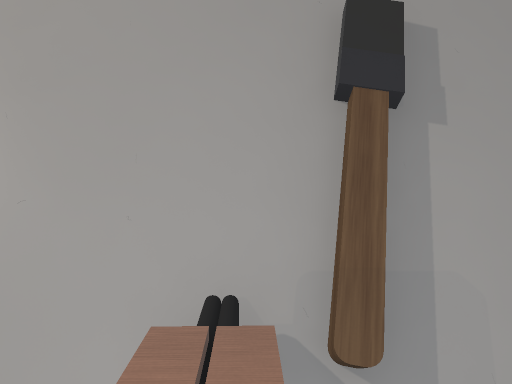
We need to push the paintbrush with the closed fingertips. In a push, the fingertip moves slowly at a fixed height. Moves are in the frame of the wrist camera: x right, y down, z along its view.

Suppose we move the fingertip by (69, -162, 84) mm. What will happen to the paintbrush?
It slides along with almost no turn.

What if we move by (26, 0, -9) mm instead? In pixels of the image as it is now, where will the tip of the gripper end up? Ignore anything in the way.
(293, 329)

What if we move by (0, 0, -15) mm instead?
(217, 336)
